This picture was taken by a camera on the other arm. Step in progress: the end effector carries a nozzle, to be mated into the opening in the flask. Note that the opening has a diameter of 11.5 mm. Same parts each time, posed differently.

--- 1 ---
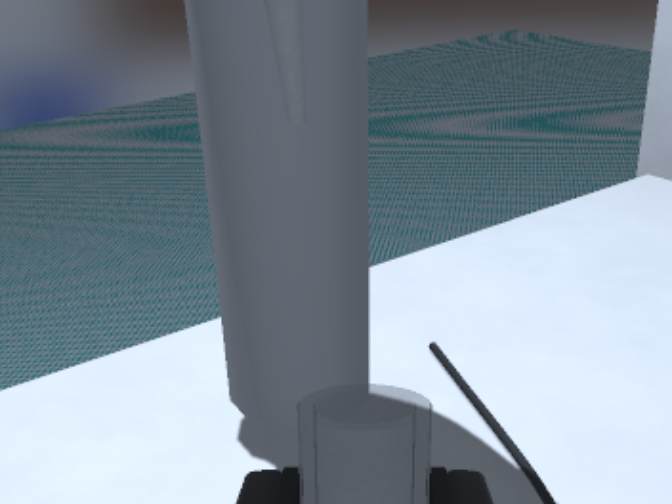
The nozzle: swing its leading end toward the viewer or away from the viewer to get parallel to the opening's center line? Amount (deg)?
1° away
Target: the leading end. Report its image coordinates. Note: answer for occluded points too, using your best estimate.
[297, 123]
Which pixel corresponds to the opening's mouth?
[364, 405]
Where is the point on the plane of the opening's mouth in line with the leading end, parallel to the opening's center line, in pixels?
[305, 414]
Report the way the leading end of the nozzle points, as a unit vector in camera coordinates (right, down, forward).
[0.09, 0.92, 0.39]
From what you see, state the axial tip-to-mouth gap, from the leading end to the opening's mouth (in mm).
30.0

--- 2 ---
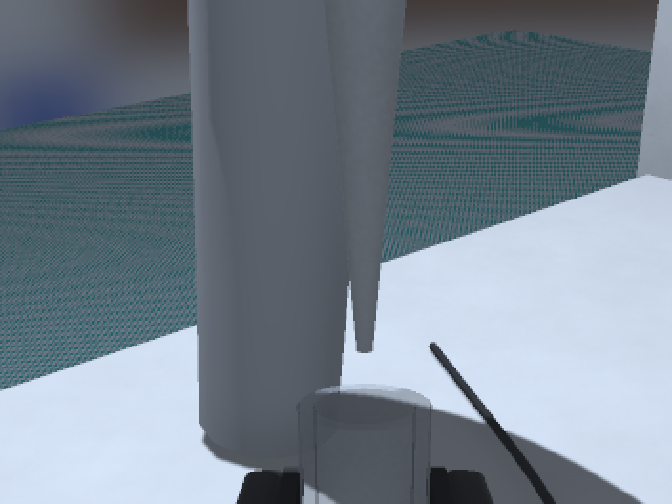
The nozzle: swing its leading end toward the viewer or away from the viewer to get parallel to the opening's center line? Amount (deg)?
0°
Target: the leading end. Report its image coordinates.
[364, 350]
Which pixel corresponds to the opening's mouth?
[364, 405]
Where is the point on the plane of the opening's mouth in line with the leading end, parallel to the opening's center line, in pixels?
[364, 405]
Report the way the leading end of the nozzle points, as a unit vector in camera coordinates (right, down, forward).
[0.00, 0.92, 0.40]
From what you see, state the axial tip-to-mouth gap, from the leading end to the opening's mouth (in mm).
6.4

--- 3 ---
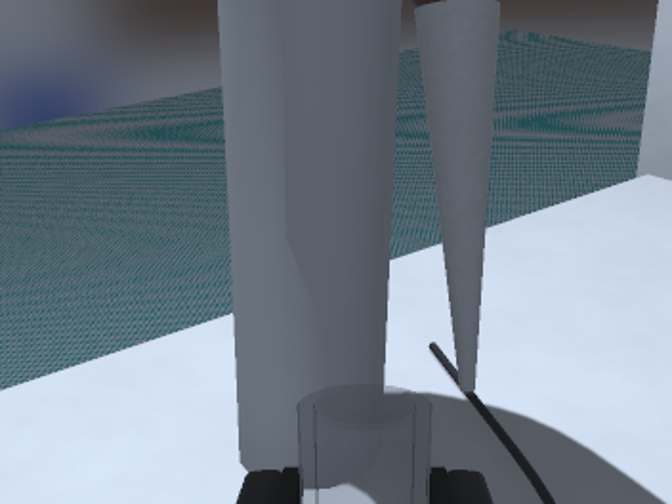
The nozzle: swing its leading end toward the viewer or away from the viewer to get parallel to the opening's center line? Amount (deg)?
7° away
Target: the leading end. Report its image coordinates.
[467, 390]
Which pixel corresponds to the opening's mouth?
[364, 405]
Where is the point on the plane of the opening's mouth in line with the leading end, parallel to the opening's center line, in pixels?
[467, 392]
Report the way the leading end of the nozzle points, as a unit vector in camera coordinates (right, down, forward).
[0.06, 0.96, 0.28]
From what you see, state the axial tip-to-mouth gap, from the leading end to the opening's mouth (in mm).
0.3

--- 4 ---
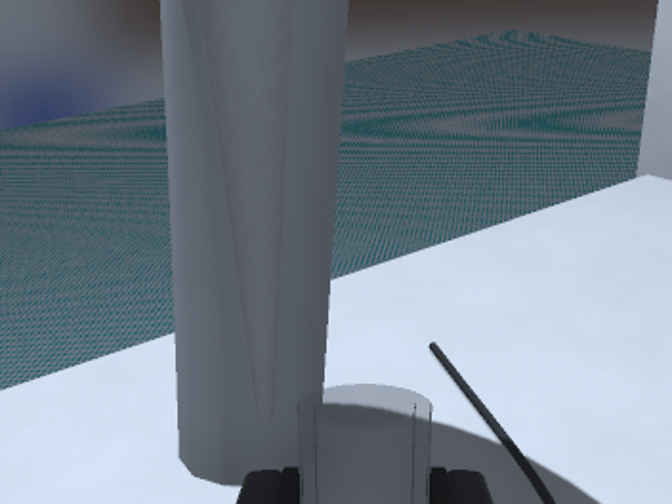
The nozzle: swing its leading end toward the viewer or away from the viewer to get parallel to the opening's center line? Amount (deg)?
3° away
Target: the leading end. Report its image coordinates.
[265, 418]
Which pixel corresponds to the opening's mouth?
[364, 405]
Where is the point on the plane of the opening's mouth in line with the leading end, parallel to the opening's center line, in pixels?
[265, 420]
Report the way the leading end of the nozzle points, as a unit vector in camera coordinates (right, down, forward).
[0.01, 0.93, 0.35]
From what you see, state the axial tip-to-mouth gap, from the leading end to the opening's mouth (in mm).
0.2

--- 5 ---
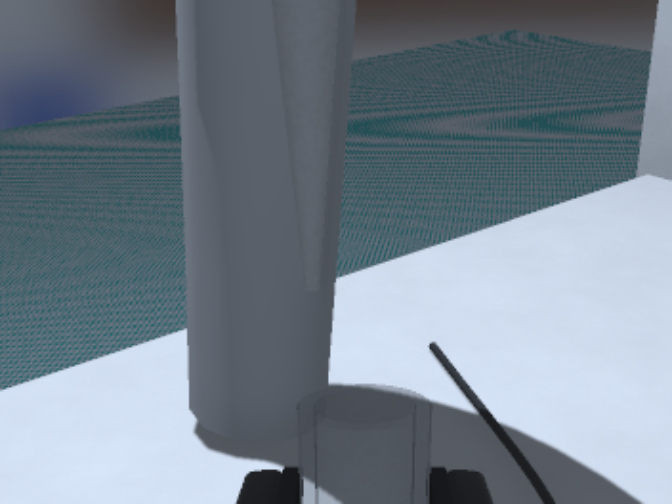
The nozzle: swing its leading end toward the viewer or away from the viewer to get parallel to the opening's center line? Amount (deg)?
0°
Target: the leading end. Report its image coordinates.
[311, 289]
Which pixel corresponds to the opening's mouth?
[364, 405]
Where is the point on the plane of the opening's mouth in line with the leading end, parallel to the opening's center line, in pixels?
[313, 381]
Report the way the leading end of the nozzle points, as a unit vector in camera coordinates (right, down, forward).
[0.00, 0.92, 0.40]
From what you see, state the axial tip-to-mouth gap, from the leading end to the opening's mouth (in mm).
11.3

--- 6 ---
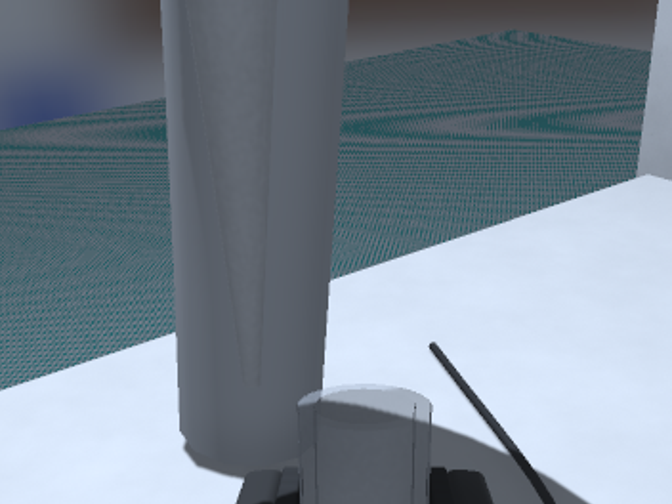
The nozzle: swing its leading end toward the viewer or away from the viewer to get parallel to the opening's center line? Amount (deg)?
0°
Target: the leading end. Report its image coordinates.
[251, 384]
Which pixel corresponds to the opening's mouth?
[364, 405]
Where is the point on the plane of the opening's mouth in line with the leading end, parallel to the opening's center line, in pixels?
[253, 427]
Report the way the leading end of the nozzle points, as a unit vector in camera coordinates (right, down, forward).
[0.00, 0.92, 0.40]
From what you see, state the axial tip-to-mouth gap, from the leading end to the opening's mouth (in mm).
4.8
